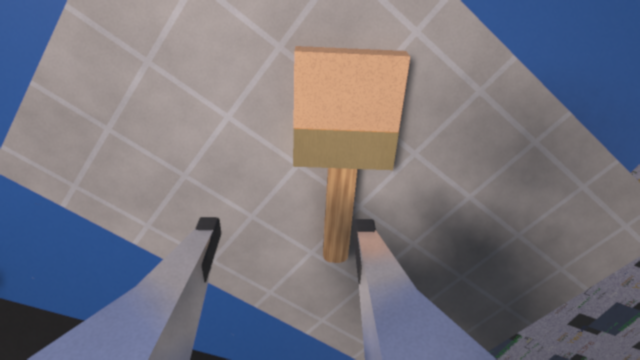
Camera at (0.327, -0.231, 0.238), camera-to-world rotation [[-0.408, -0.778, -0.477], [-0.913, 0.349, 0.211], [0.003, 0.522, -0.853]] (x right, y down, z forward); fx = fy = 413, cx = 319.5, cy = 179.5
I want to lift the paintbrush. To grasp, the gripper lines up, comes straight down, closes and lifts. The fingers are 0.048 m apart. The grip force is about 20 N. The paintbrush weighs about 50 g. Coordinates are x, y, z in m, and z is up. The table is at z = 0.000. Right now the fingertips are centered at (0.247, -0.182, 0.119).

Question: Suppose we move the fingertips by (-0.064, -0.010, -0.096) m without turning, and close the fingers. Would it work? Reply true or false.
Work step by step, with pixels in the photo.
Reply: Open fingertips: (319, 200) and (395, 201)
Their height above the table: 0.023 m
Way in: clear.
Between the pads: nothing. They close 0.011 m short of it.
Answer: false

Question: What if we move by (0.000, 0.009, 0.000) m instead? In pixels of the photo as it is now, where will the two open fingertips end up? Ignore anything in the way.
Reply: (200, 233) and (330, 235)

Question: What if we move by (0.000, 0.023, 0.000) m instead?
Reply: (167, 246) and (296, 247)

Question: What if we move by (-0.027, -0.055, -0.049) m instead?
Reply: (374, 164) and (476, 165)

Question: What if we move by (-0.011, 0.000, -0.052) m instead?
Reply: (254, 175) and (354, 177)

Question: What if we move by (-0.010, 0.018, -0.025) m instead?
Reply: (208, 220) and (319, 221)

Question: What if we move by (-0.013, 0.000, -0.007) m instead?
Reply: (241, 239) and (364, 240)

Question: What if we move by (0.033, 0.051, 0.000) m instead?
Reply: (46, 205) and (184, 207)

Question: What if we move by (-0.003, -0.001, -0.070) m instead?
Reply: (253, 145) and (347, 146)
